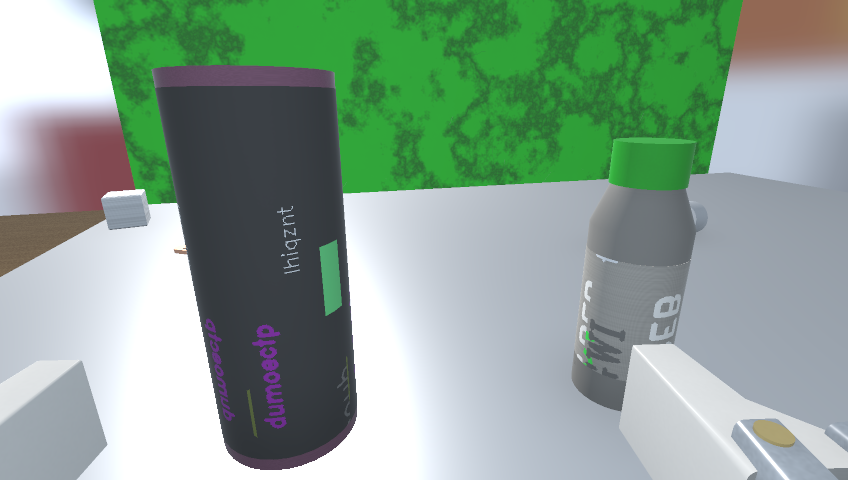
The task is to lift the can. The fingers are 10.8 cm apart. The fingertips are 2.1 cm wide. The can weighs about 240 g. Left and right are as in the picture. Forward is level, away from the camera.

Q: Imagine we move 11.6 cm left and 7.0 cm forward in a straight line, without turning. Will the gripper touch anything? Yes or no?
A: Yes
